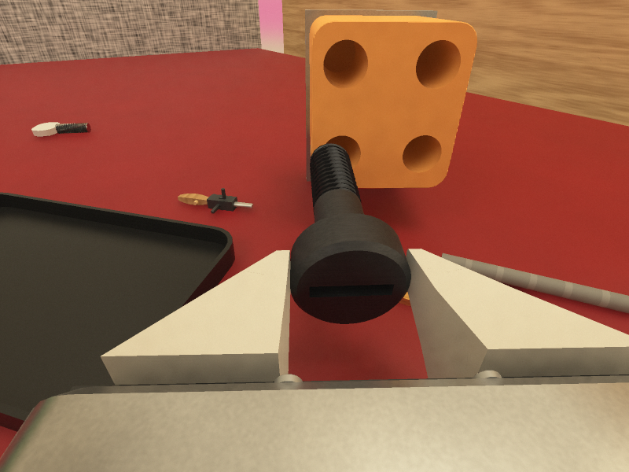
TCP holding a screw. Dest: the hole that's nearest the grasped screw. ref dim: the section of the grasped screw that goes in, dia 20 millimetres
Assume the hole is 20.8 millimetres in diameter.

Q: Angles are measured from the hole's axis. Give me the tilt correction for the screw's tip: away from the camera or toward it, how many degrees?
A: Away from the camera, 6.5°
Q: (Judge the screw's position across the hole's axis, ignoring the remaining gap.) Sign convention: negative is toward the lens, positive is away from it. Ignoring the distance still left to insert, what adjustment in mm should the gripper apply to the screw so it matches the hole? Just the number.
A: 4.2
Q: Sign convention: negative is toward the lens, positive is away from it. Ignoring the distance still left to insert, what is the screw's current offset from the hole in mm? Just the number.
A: -4.2
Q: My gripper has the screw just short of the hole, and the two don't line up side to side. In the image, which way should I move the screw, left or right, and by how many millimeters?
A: Right, 6.5 mm
